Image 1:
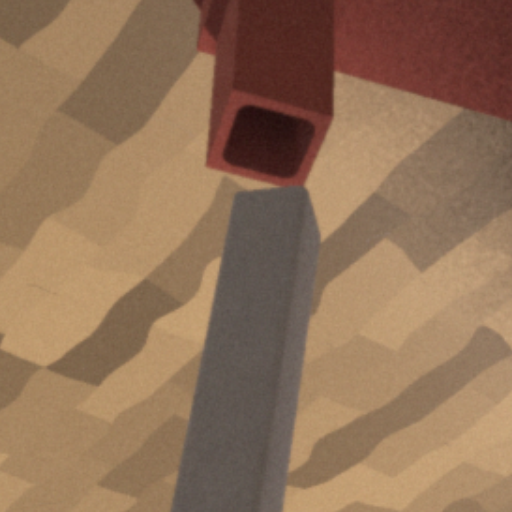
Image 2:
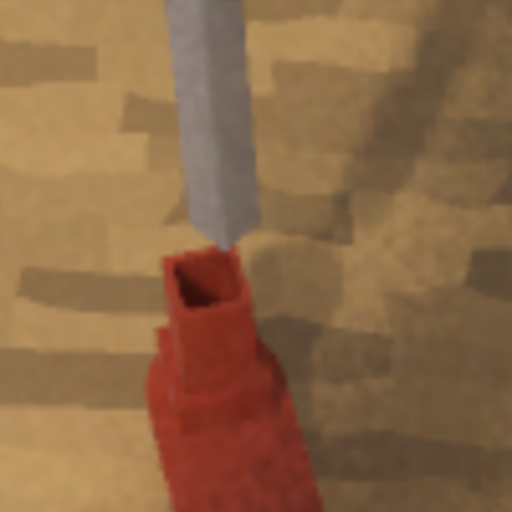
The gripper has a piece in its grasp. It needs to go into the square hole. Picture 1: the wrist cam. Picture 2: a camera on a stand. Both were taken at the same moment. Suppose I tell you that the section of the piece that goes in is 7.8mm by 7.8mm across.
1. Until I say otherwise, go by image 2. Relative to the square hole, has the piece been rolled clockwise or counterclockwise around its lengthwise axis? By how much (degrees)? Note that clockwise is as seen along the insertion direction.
Counterclockwise, 31°
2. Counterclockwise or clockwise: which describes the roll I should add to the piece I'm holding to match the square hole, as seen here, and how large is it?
Clockwise, 31°.
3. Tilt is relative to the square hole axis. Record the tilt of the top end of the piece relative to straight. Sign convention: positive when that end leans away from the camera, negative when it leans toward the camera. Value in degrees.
5°
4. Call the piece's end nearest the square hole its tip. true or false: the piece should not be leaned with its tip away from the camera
false
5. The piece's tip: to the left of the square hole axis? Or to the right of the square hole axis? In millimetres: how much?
Right, 3.4 mm
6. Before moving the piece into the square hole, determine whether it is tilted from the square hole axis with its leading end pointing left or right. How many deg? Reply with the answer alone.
Right, 1°
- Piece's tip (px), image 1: (277, 217)
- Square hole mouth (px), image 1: (268, 142)
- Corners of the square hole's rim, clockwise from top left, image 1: (240, 101), (319, 122), (294, 181), (219, 161)
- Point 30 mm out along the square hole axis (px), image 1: (257, 353)
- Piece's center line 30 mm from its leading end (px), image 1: (238, 450)
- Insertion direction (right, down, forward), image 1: [0.02, -0.83, 0.55]
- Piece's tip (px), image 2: (225, 222)
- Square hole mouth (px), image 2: (206, 280)
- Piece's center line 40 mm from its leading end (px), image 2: (206, 29)
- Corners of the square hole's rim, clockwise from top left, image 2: (170, 262), (229, 249), (242, 298), (184, 311)
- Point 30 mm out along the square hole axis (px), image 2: (195, 162)
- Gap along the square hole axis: 14.7 mm
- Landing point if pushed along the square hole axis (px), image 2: (230, 278)
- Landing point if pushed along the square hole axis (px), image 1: (281, 120)
